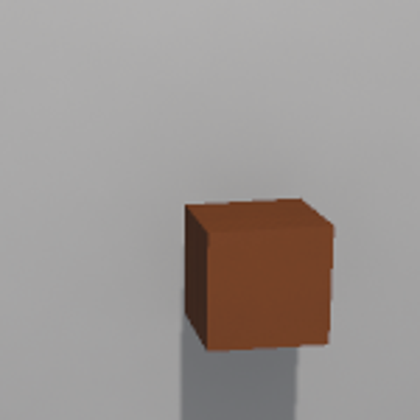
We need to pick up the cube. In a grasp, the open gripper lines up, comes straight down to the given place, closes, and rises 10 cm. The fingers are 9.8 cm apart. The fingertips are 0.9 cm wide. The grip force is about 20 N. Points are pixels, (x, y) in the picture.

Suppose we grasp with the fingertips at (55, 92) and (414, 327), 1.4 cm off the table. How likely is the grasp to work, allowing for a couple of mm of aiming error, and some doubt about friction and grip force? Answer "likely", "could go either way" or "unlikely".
unlikely
